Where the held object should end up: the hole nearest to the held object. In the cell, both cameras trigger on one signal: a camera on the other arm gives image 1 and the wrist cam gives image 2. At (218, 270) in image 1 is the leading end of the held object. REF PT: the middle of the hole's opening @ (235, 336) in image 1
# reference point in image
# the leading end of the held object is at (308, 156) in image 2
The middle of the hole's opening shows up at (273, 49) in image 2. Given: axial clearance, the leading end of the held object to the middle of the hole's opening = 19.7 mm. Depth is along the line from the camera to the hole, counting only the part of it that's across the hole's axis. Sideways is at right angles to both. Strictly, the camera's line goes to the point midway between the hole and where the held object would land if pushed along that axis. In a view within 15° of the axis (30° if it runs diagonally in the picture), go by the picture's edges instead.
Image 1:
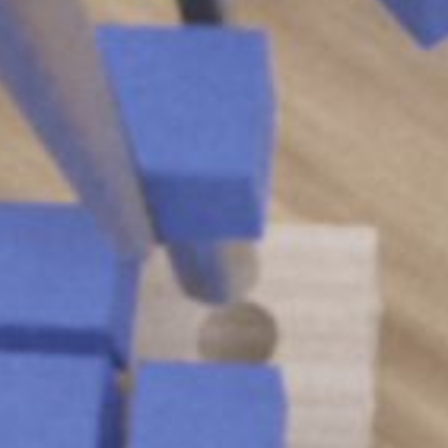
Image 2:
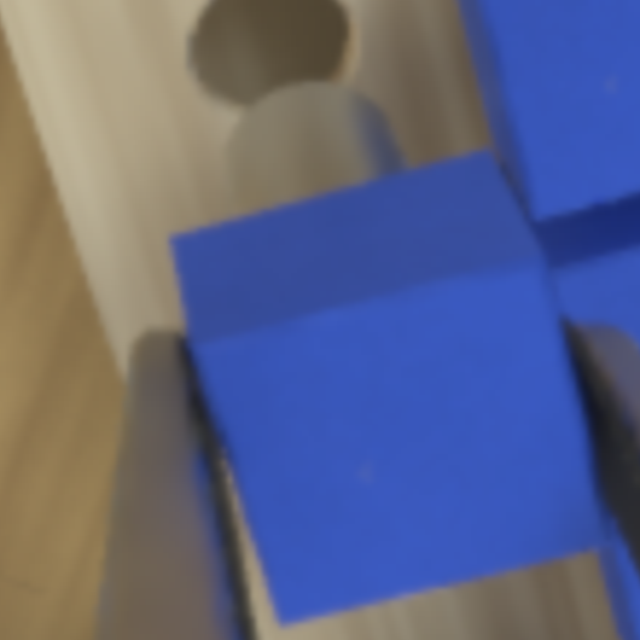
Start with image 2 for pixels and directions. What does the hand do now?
It's lined up and straight, so push it straight in.
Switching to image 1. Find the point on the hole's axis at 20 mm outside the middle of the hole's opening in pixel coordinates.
(217, 268)
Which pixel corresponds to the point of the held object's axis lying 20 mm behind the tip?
(196, 188)
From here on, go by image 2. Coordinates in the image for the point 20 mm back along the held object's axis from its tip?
(354, 292)
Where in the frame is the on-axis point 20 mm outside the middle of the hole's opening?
(309, 159)
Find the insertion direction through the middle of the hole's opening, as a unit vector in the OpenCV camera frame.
[0.05, -0.41, 0.91]
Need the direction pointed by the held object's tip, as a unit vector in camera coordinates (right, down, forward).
[0.05, -0.41, 0.91]
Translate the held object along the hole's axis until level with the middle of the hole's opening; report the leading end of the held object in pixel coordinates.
(273, 48)
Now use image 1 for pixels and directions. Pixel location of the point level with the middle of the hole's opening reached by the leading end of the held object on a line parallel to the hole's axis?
(236, 336)
